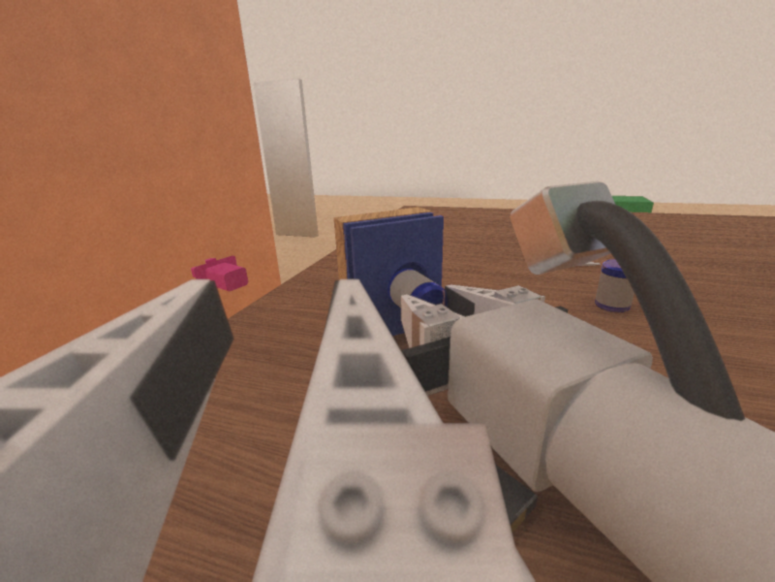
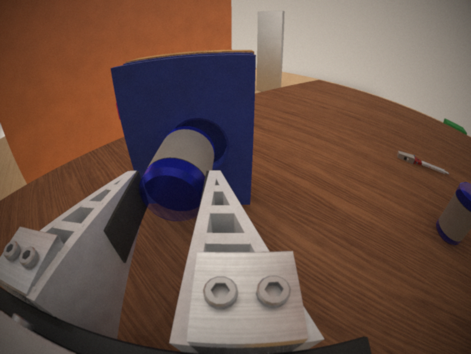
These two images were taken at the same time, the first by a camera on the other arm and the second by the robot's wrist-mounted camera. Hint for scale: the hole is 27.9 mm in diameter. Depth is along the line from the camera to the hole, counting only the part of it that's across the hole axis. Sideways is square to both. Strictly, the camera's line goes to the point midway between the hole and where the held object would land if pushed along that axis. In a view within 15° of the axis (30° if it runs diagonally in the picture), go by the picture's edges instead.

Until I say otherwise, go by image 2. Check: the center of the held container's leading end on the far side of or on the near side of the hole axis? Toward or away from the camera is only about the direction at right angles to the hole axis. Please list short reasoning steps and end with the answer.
Image 2: leading end at (189, 148), hole at (199, 146)
Image 1: leading end at (403, 285), hole at (409, 282)
Let g be the gap along the axis, d the offset away from image 2's camera, and s the offset to the right in image 2
s ≈ -4.4 mm
In image 2 it looks 2.5 mm out along the axis: 0.49 g + 0.87 d + 0.04 s = 2.5
In image 1 it looks 4.1 mm across the axis (down is positive): 0.95 d - 0.31 s = 4.1
Solving: g = 0.3 mm, d = 2.9 mm
So: far side
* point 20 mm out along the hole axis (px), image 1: (423, 292)
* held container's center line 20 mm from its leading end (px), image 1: (417, 295)
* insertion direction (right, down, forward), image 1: [-0.42, -0.34, 0.84]
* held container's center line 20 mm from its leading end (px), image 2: (181, 170)
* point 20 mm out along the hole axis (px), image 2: (192, 168)
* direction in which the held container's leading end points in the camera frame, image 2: [0.00, -0.59, 0.81]
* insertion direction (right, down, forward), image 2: [0.00, -0.59, 0.81]
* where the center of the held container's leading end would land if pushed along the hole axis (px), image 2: (189, 148)
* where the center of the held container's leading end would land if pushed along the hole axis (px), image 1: (403, 285)
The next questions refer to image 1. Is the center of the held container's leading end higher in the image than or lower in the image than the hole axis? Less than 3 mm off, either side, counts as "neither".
lower
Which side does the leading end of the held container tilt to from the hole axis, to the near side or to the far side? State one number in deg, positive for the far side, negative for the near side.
0
